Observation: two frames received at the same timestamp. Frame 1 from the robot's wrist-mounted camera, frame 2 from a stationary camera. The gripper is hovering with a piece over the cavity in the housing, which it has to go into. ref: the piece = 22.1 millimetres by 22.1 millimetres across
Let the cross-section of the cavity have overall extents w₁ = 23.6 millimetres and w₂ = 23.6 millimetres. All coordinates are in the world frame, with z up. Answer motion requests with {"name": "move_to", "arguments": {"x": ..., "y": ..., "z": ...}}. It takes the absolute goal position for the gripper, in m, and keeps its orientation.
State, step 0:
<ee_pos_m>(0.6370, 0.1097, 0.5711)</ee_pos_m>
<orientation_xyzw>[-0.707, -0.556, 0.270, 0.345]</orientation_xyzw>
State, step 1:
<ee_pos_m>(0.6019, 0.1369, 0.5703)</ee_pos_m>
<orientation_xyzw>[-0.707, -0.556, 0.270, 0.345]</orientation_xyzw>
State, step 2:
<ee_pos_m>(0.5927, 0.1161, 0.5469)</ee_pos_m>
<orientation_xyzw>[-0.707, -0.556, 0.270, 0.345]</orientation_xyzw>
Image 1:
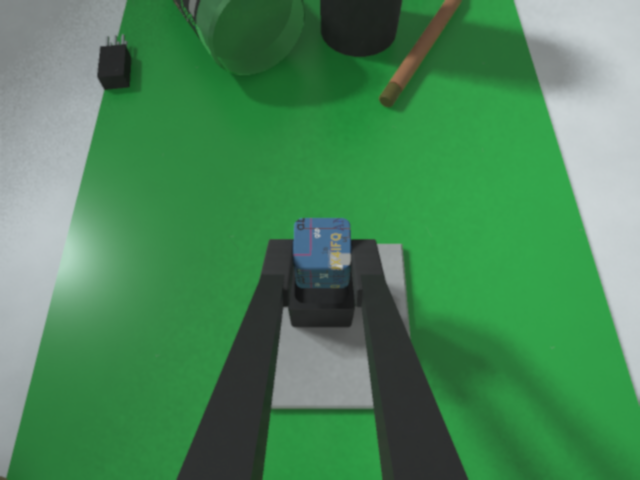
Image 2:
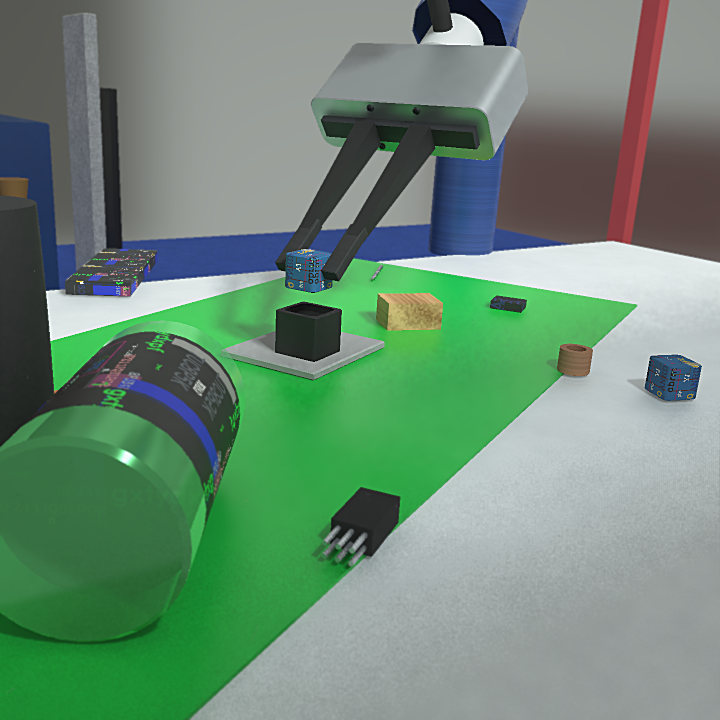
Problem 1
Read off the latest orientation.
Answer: [-0.707, -0.556, 0.270, 0.345]

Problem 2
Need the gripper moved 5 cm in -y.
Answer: {"name": "move_to", "arguments": {"x": 0.5927, "y": 0.0661, "z": 0.5469}}

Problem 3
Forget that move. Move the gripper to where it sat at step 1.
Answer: {"name": "move_to", "arguments": {"x": 0.6019, "y": 0.1369, "z": 0.5703}}
